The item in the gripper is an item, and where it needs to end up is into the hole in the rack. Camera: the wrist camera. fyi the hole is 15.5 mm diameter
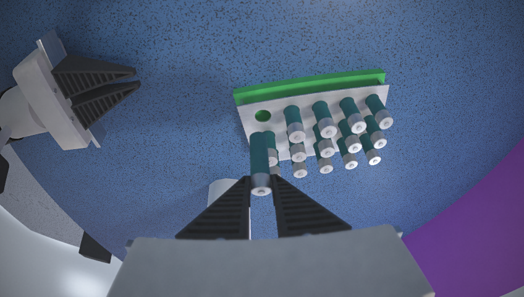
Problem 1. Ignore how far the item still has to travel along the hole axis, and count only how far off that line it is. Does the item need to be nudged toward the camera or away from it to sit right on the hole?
Away from it
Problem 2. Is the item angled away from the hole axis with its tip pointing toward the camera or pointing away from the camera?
Toward
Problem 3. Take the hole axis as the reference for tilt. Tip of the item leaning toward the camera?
Yes
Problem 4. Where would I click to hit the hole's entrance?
(263, 116)
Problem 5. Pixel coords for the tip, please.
(258, 137)
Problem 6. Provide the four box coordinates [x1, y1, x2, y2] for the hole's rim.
[254, 109, 271, 122]
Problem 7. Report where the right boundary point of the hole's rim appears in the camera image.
(271, 115)
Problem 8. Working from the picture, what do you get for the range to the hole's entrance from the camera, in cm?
21.2 cm
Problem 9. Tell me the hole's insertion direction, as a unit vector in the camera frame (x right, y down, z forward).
[-0.05, -0.75, 0.66]
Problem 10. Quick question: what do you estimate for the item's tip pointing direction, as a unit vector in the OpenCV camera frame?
[-0.06, -0.78, 0.62]
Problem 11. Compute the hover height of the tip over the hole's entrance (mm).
31.9 mm
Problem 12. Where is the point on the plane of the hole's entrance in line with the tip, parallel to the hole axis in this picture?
(256, 112)
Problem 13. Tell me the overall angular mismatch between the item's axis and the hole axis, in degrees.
2.8°
